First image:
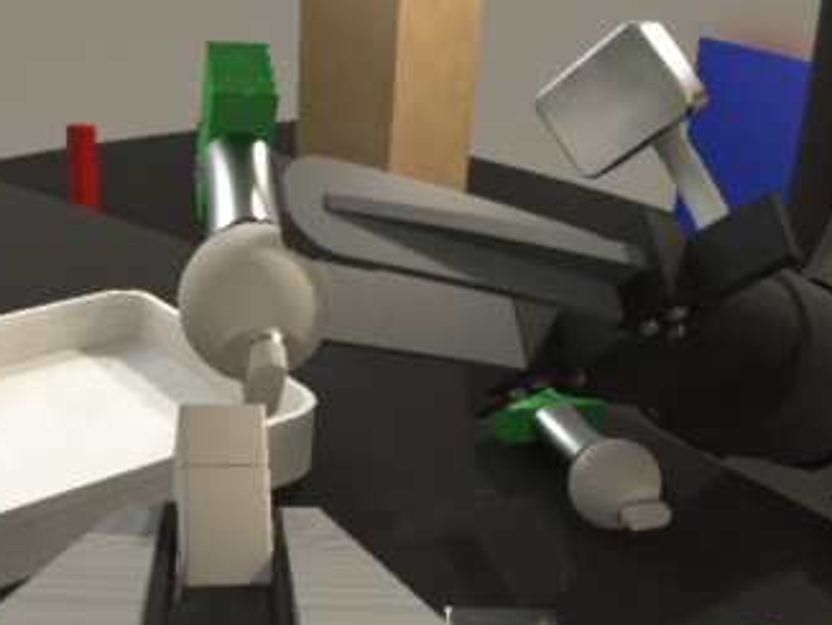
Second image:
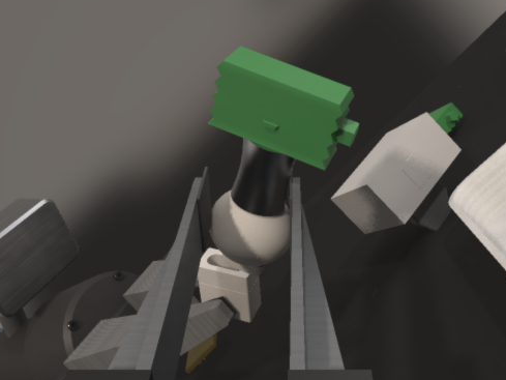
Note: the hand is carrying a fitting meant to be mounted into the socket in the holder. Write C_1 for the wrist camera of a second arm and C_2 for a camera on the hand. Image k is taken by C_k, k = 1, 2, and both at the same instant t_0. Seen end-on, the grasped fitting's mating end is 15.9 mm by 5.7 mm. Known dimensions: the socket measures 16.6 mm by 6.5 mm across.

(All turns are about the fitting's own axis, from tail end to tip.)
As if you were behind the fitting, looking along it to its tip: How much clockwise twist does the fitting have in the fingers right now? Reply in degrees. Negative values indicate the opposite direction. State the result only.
20

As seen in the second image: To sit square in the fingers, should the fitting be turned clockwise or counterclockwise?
counterclockwise
